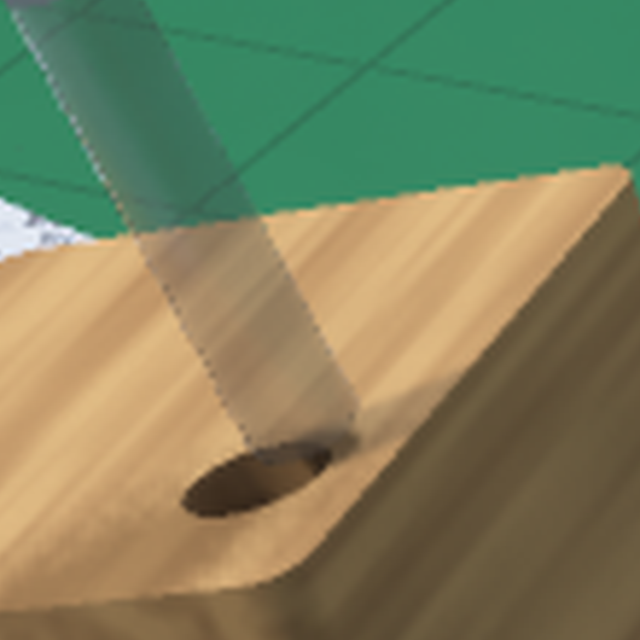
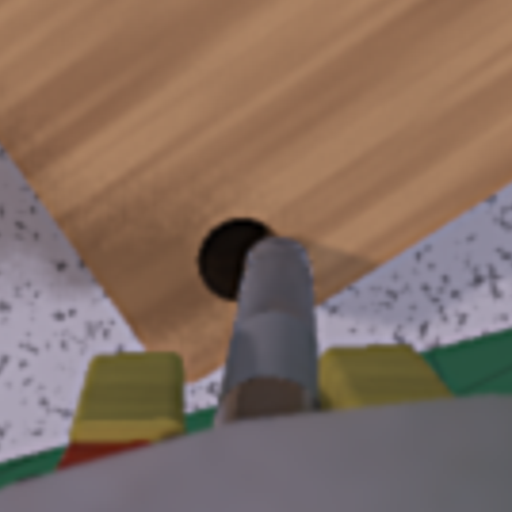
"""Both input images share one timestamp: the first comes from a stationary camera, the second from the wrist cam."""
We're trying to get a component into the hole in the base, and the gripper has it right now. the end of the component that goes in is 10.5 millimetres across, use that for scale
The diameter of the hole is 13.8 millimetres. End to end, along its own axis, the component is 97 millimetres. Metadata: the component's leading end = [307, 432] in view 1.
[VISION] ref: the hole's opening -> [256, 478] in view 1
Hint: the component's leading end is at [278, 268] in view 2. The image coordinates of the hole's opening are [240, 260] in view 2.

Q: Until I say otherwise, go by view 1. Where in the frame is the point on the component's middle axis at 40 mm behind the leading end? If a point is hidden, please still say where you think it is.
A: [102, 50]
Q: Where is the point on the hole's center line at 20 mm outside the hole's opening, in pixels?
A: [180, 272]
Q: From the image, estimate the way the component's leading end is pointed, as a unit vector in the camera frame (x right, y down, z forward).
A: [0.45, 0.84, 0.29]
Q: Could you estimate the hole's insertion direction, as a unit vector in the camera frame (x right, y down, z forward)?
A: [0.33, 0.91, 0.23]
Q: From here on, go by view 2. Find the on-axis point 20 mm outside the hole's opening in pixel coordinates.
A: [256, 288]
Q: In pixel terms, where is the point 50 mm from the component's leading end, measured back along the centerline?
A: [272, 361]
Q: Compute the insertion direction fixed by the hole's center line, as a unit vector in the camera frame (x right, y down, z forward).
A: [0.02, -0.28, 0.96]
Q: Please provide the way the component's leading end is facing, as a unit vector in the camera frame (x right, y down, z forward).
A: [0.17, -0.28, 0.94]
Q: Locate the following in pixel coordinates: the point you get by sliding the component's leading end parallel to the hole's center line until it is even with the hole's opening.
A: [276, 265]
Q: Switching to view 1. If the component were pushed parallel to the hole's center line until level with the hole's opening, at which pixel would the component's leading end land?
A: [314, 451]
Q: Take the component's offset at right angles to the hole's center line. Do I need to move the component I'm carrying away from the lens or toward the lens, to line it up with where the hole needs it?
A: I need to move it toward the lens.
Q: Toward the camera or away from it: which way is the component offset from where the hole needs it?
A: Away
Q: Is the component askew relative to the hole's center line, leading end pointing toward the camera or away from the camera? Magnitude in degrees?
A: away, 4 deg
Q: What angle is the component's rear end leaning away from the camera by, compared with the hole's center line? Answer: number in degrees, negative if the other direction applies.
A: -4
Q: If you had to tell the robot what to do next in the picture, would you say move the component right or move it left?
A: I'd say move it left.
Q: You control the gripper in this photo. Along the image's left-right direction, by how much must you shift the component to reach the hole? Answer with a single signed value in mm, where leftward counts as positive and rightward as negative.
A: +5.6 mm
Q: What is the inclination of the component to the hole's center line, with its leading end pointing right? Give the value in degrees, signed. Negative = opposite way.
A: 8
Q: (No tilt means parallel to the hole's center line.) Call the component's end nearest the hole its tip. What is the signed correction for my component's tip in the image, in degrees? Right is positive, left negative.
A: -8°
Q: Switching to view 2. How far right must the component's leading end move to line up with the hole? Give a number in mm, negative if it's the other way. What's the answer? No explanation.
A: -5.7
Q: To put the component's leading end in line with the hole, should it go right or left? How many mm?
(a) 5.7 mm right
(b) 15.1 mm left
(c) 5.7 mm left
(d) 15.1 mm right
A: c
